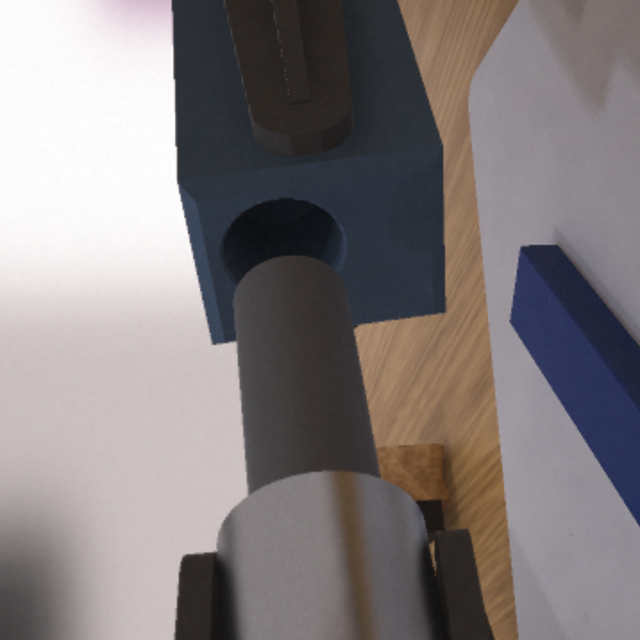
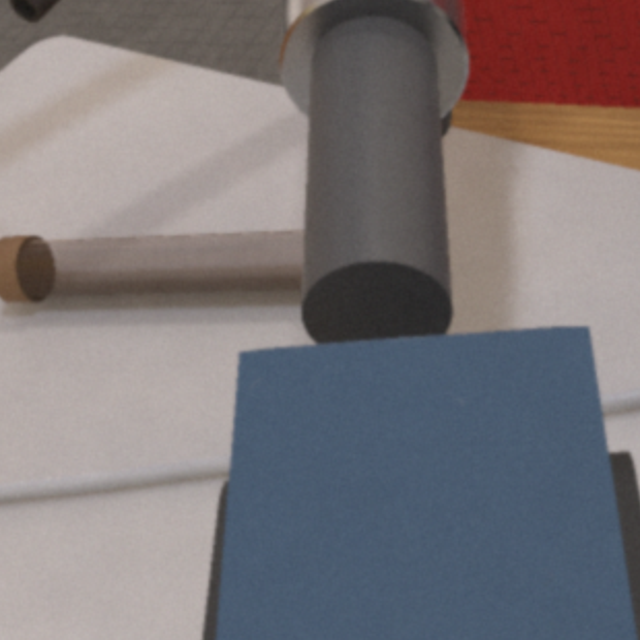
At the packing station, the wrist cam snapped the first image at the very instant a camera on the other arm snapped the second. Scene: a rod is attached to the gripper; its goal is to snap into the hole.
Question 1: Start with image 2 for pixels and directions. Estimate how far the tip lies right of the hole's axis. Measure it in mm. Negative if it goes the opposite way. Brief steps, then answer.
Tip at (377,314), hole at (396,415)
Gap along the axis ≈ 14.2 mm
Pushed straight in, it lands at (378,417)
Its miss has a component of 18.1 px left
Scale that way ≈ 9.85 px/mm
Offset = 18.1 / 9.85 = 1.8 mm
Answer: -1.8
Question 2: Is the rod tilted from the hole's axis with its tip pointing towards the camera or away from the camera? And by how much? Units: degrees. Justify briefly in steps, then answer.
Tip at (377,314)
50 mm back along its center line: (374,40)
If it were straight, that would be at (374,40)
The difference has a component of 0.0 px towards the camera
At about 6.26 px/mm, that's 0.0 / 6.26 = 0.0 mm
Its tail end leans asin(0.0 / 50) = 0° that way
Answer: 0 degrees
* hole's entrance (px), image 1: (283,251)
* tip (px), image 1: (290,301)
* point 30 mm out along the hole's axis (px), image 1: (301,386)
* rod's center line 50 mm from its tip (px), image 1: (326,582)
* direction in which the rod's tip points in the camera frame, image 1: [-0.10, -0.72, 0.68]
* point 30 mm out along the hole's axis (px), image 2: (391,213)
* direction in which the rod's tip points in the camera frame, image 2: [0.05, 0.75, -0.66]
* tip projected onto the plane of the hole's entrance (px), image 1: (283,241)
